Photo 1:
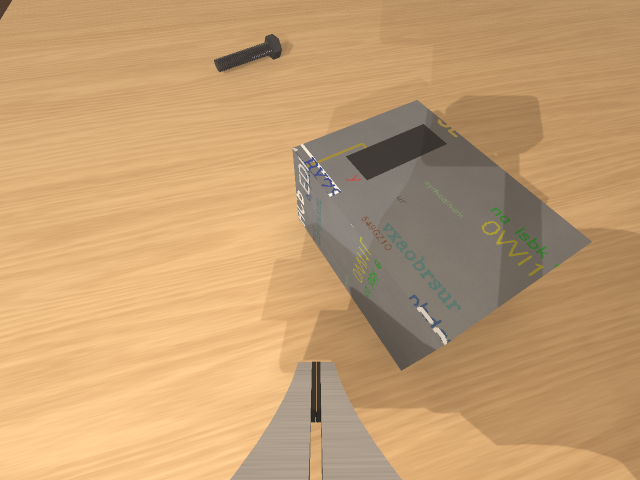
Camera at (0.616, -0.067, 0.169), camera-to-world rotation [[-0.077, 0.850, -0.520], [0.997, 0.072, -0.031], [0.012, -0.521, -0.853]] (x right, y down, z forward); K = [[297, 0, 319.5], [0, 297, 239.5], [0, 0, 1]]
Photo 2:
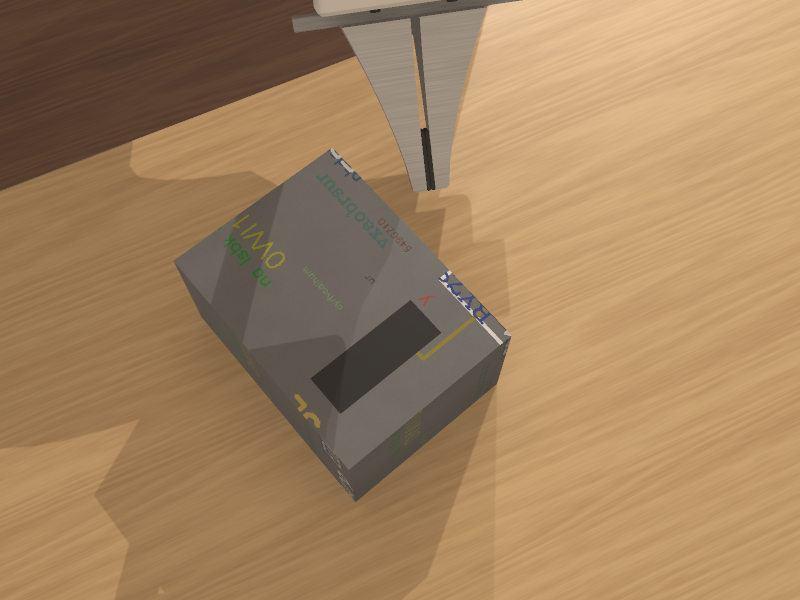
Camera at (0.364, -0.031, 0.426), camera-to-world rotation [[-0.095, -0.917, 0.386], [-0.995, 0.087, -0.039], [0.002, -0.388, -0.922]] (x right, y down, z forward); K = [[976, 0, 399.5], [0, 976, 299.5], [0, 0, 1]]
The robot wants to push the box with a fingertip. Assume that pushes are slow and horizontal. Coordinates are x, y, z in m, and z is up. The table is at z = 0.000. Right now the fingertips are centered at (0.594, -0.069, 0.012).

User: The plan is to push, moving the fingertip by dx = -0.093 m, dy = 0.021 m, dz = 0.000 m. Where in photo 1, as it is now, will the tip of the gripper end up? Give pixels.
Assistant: (360, 216)

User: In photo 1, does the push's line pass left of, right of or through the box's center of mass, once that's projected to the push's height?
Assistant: Left of it

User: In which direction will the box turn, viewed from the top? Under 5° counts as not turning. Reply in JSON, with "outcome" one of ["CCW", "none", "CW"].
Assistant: {"outcome": "CW"}

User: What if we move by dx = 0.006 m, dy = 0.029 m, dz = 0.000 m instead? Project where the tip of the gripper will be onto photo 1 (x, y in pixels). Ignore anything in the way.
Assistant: (375, 386)

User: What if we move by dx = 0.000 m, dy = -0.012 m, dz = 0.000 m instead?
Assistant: (292, 365)
